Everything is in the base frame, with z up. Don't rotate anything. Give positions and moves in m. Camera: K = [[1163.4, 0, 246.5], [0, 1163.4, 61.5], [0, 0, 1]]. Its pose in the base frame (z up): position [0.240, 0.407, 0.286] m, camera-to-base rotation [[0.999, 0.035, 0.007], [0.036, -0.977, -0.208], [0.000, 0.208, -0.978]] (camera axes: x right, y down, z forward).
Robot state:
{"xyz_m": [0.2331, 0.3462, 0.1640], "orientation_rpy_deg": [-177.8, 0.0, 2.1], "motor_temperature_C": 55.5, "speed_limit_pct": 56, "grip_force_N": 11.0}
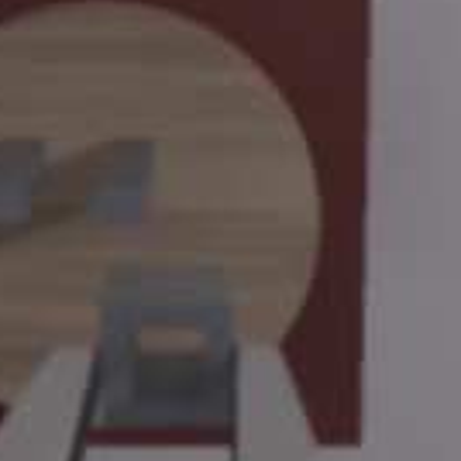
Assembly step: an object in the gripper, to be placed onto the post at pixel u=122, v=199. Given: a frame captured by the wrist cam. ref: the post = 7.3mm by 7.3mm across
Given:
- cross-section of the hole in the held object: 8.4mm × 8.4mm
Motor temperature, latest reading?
55.5 C
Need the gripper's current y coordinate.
0.3462 m
